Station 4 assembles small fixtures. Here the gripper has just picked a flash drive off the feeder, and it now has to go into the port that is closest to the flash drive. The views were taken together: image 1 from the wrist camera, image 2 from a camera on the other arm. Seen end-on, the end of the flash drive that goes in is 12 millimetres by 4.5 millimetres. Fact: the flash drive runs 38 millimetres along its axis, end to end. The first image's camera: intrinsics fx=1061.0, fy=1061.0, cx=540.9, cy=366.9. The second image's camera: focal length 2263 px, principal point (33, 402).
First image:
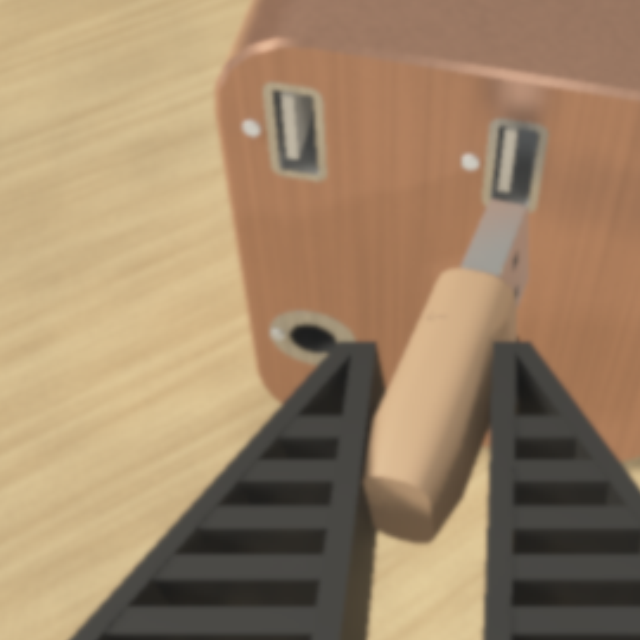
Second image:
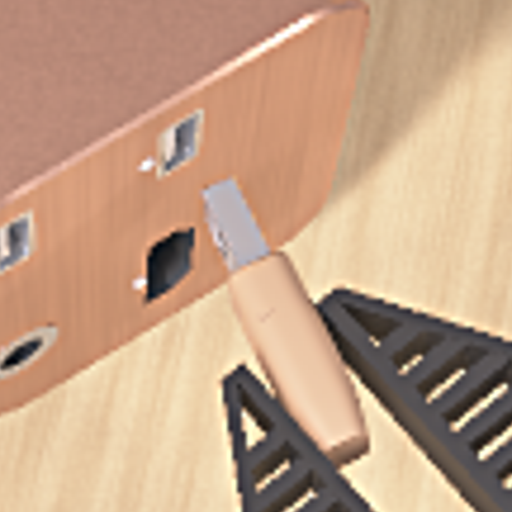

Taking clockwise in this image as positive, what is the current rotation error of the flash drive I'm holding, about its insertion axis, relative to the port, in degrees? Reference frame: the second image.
-7.0°

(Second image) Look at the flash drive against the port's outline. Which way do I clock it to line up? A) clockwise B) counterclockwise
A

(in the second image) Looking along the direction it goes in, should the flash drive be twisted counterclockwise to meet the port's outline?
No.

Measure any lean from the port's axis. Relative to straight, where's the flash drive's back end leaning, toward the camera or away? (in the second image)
It's leaning toward the camera.

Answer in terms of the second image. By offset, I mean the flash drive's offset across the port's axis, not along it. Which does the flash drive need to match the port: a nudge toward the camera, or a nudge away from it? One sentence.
It needs a nudge toward the camera.

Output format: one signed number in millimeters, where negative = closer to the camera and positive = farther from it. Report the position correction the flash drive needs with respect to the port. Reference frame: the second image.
-3.5

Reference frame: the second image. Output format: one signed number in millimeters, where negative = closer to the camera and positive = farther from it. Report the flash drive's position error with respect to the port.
3.5

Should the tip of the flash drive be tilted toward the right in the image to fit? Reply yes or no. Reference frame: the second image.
no

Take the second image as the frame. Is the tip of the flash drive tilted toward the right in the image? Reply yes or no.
yes
